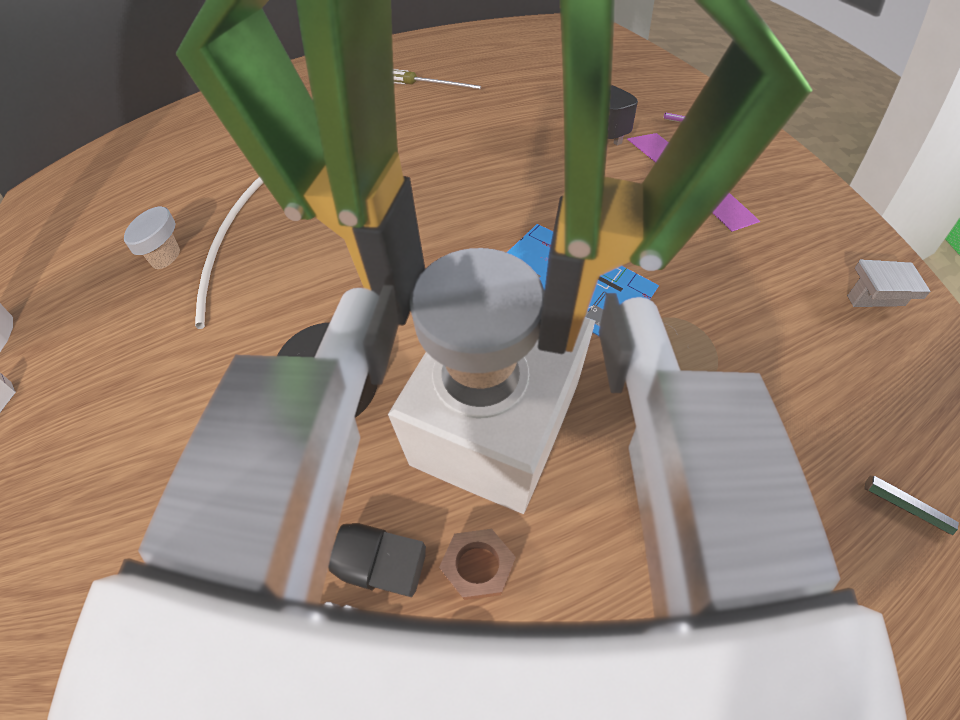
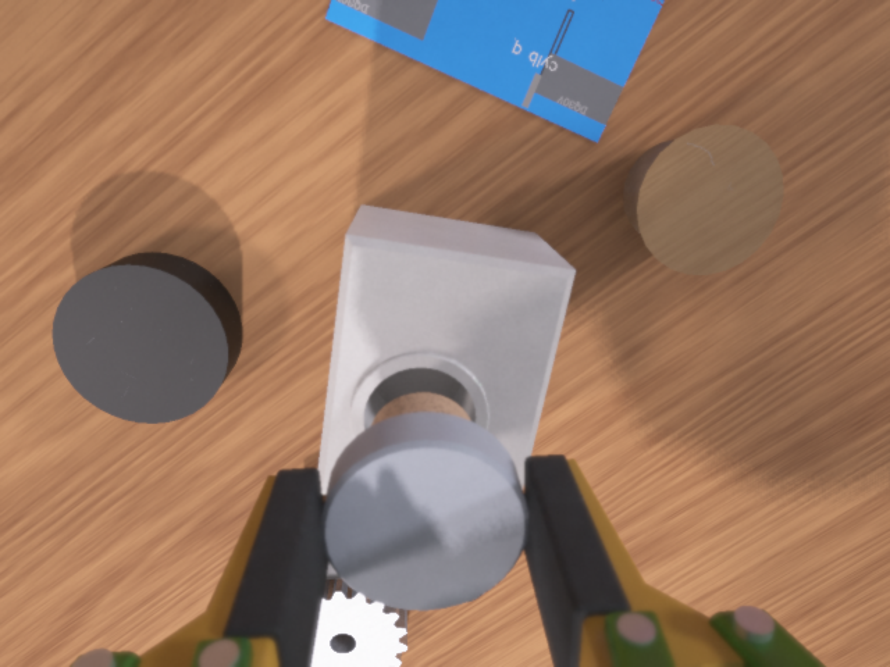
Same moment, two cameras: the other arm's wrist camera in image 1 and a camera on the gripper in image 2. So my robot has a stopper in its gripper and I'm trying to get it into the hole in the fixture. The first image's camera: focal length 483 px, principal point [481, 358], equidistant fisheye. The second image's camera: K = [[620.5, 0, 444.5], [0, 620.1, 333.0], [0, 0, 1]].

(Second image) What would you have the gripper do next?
It's lined up and straight, so slide it straight in.
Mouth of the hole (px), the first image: [480, 372]
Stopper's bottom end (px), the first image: [480, 356]
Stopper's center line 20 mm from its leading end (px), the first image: [478, 321]
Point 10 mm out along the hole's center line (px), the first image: [479, 356]
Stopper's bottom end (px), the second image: [421, 440]
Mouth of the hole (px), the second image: [419, 419]
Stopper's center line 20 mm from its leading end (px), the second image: [424, 491]
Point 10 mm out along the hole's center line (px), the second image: [420, 439]
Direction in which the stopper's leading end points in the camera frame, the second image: [-0.06, -0.36, 0.93]
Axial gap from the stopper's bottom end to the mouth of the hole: 10 mm
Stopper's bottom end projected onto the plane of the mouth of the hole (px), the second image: [420, 419]
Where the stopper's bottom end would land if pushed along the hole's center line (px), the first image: [481, 372]
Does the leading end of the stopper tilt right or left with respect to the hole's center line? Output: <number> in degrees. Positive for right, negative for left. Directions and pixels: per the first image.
0
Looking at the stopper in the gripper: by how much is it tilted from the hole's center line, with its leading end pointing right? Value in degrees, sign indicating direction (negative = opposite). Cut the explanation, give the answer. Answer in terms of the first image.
0
